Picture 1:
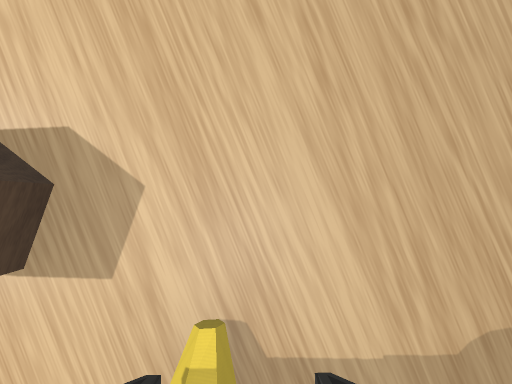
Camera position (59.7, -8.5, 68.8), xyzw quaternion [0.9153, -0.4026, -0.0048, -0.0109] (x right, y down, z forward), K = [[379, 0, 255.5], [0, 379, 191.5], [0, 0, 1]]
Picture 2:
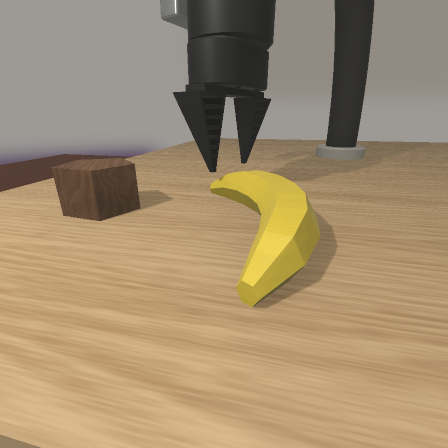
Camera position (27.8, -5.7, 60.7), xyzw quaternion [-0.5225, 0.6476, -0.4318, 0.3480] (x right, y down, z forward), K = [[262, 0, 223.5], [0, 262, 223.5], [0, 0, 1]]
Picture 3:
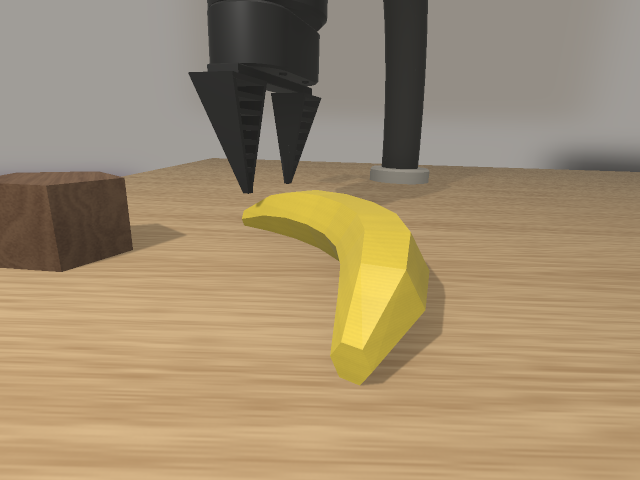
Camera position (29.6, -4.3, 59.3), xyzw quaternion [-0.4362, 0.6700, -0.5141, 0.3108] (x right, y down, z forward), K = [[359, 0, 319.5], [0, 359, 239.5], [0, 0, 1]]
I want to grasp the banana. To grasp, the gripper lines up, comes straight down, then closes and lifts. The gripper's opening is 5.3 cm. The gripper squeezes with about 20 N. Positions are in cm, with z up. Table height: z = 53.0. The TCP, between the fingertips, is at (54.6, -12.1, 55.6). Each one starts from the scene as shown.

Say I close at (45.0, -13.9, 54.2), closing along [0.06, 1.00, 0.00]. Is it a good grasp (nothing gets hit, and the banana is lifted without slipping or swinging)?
Yes

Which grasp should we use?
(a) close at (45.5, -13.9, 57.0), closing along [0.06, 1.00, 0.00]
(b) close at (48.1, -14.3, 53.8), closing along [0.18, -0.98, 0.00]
(b)

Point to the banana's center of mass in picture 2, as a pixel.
(267, 205)

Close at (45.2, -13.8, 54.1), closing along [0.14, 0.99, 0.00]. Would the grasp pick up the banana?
Yes.

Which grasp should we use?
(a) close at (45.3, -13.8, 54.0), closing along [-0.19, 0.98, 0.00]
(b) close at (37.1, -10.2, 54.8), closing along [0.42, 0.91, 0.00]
(a)

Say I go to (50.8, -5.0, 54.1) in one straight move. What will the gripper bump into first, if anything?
Nothing

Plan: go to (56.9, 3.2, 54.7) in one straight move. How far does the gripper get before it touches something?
About 7.0 cm

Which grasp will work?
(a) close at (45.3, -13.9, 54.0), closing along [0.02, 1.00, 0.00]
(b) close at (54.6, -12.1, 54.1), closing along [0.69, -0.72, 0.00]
(a)

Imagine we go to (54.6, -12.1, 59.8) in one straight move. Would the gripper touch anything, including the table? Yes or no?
No

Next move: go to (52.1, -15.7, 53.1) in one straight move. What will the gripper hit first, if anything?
The banana

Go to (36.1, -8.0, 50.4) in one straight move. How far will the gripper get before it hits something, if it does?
About 3.7 cm
